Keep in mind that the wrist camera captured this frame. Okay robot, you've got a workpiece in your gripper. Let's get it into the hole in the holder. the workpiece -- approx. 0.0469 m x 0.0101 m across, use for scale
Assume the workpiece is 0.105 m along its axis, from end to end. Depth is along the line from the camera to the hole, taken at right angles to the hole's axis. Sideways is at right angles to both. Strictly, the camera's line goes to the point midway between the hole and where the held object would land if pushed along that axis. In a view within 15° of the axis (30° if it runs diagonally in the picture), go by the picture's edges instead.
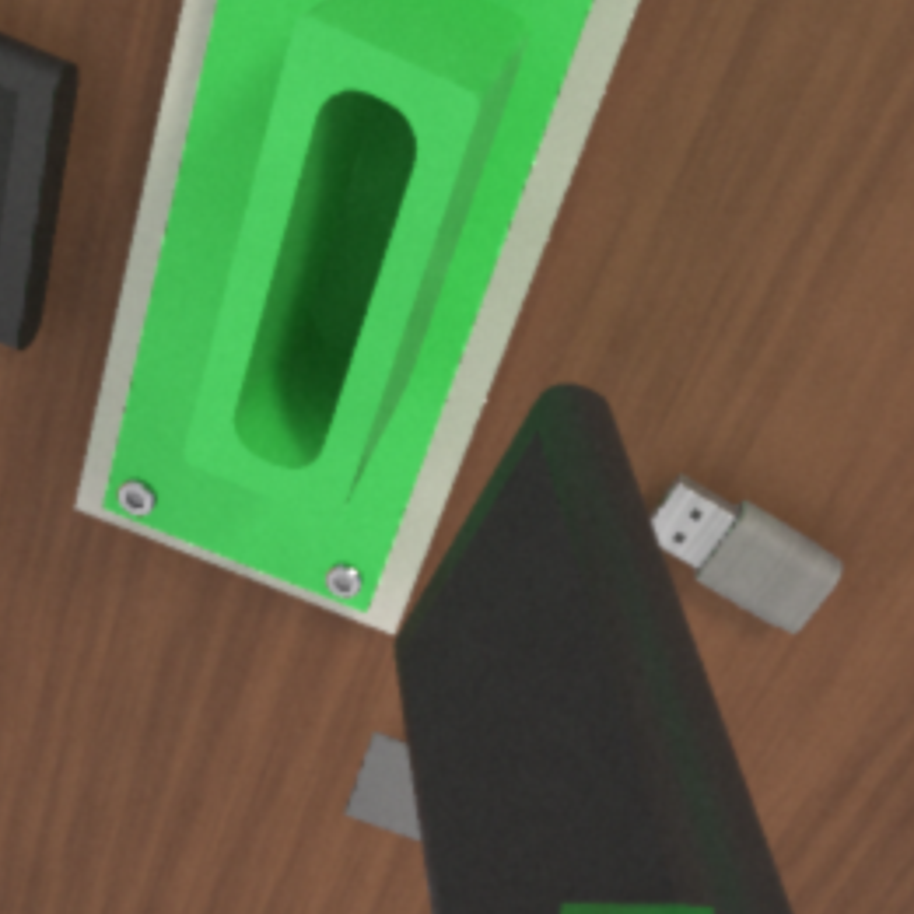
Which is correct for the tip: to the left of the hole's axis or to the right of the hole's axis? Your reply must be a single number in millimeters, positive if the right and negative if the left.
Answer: 32.3
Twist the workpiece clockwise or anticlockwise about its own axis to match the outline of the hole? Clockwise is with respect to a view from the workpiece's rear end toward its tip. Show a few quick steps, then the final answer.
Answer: Across its tip, its midline runs from [461, 524] to [531, 549]
Matched to the hole, that would run from [459, 528] to [533, 545]
So it's rolled about 8° clockwise
So: anticlockwise
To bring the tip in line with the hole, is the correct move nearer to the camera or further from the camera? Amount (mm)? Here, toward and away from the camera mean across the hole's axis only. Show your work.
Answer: Tip at [496, 537], hole at [319, 294]
Gap along the axis ≈ 10.4 mm
Pushed straight in, it lands at [508, 501]
Its miss has a component of 92.6 px further from the camera
Scale that way ≈ 7.19 px/mm
Offset = 92.6 / 7.19 = 12.9 mm
So: 12.9 mm nearer
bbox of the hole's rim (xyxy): [235, 89, 415, 468]
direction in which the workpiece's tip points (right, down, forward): [-0.20, -0.71, 0.68]
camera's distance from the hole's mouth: 19.6 cm
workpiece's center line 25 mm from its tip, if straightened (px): [464, 638]
